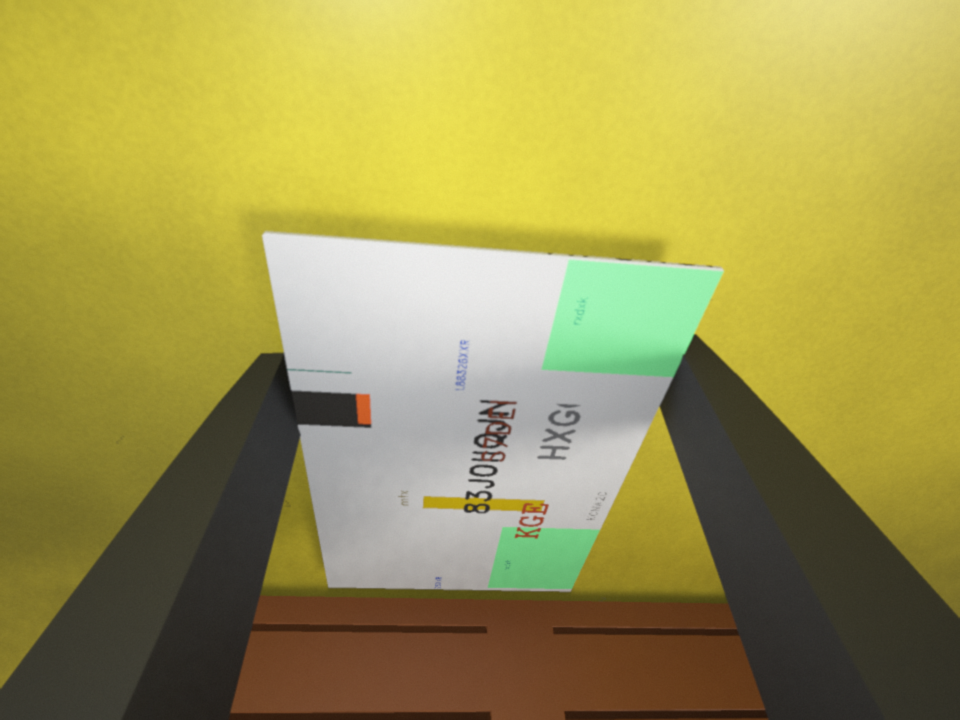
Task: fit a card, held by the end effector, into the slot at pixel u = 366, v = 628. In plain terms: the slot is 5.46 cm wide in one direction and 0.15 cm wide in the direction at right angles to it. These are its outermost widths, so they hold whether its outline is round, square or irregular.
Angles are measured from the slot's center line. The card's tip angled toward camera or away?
away

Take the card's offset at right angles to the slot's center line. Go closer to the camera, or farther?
Closer.

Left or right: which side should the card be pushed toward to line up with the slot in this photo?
left

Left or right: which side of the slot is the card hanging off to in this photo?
right

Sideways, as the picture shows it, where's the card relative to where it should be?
Too far right
